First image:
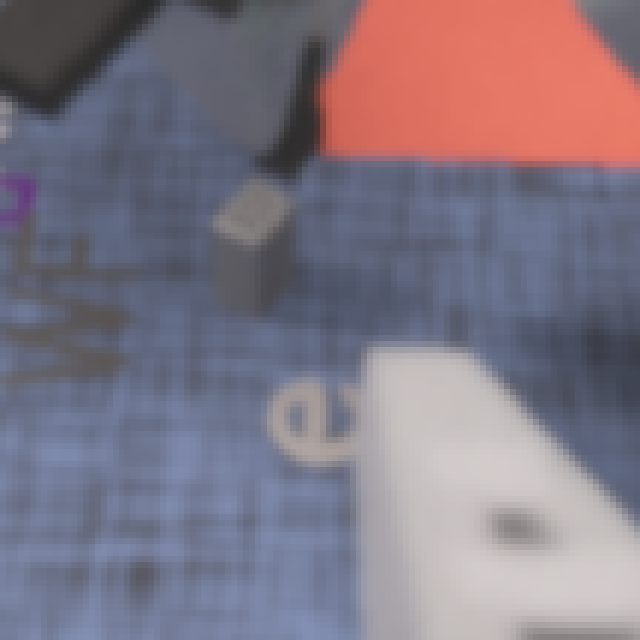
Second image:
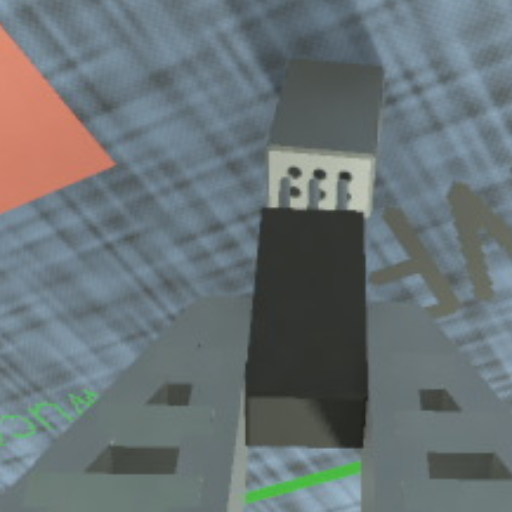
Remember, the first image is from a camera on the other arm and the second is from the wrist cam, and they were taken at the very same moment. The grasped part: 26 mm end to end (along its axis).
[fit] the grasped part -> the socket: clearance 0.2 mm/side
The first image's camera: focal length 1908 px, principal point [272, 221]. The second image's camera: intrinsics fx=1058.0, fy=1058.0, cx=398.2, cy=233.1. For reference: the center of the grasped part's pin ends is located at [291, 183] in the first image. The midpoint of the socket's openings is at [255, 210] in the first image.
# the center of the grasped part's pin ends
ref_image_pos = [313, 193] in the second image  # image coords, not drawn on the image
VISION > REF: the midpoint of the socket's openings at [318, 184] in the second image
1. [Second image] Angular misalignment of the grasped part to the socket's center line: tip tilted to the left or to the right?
Left
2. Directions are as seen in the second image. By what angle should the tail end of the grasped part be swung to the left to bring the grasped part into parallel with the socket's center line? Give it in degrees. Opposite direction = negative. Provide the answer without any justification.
5
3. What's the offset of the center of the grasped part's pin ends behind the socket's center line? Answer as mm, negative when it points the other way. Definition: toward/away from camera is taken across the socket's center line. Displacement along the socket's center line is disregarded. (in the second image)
-6.2
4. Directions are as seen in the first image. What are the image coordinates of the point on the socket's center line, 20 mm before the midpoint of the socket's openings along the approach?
[255, 106]
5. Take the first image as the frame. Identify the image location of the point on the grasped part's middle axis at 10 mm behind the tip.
[288, 135]
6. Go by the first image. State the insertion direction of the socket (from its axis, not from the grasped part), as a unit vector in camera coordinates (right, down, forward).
[-0.01, 0.69, 0.72]
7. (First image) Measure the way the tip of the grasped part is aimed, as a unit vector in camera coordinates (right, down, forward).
[0.04, 0.63, 0.77]
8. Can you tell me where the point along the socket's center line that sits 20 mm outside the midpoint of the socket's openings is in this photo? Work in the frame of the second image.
[293, 327]
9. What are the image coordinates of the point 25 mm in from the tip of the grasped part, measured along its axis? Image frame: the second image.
[305, 409]
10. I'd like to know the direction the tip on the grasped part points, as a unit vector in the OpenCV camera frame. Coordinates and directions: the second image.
[-0.04, -0.65, 0.76]
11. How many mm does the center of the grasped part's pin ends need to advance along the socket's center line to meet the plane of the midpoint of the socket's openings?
9.1 mm
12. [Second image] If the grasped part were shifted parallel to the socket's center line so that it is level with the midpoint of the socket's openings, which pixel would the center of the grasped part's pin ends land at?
[324, 135]
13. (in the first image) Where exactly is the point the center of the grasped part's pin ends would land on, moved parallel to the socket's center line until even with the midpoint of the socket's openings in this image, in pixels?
[290, 229]
